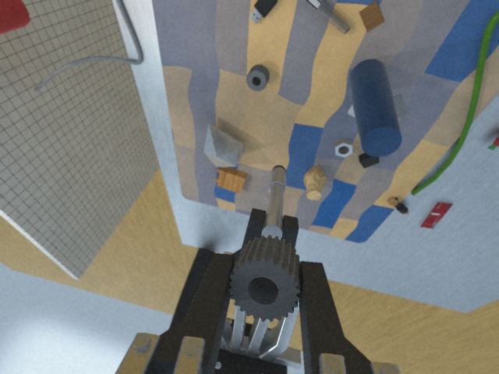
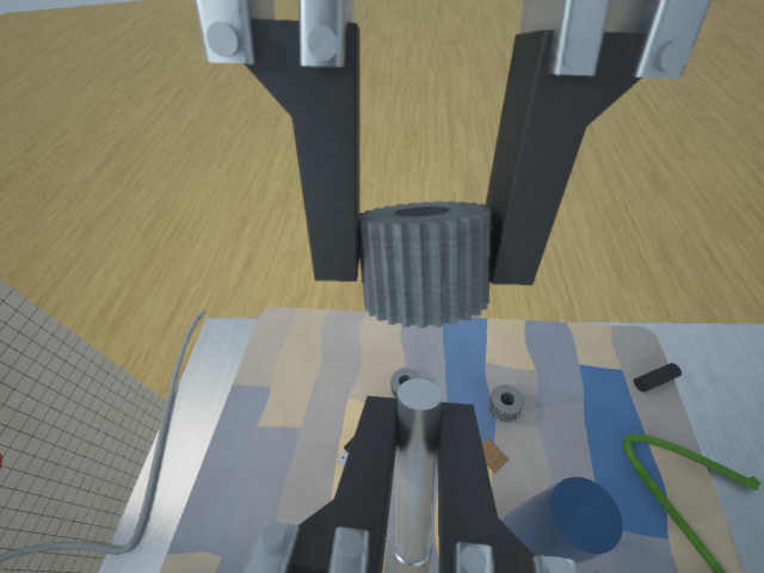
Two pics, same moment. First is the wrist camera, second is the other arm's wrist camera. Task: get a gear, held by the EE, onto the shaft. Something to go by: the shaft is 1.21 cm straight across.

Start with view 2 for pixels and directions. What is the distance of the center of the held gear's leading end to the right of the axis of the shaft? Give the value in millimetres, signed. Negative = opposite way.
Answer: 0.2
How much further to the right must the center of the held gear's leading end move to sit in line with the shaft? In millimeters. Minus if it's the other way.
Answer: -0.2
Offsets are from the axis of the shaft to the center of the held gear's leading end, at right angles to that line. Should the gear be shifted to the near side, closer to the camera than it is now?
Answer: Yes
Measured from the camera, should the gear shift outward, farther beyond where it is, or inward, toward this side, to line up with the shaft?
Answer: Inward
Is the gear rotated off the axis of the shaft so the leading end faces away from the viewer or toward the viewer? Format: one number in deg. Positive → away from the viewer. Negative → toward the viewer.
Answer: -7
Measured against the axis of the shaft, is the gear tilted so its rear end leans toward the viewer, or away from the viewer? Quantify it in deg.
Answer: Away, 7 deg
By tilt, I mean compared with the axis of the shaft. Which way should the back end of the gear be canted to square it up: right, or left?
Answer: It should be canted right.
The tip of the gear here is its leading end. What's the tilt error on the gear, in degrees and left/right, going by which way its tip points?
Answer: 5° right
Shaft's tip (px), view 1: [272, 234]
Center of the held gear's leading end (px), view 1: [269, 262]
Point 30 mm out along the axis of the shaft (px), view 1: [268, 267]
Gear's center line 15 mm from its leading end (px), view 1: [265, 281]
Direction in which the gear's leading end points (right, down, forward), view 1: [0.21, -0.24, 0.95]
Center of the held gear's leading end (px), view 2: [425, 300]
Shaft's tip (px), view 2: [419, 393]
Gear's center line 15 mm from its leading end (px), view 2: [423, 240]
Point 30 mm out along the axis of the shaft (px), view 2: [424, 296]
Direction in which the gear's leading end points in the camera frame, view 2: [0.08, 0.94, 0.34]
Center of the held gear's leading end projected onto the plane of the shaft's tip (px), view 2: [420, 389]
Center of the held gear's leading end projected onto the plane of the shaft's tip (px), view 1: [273, 232]
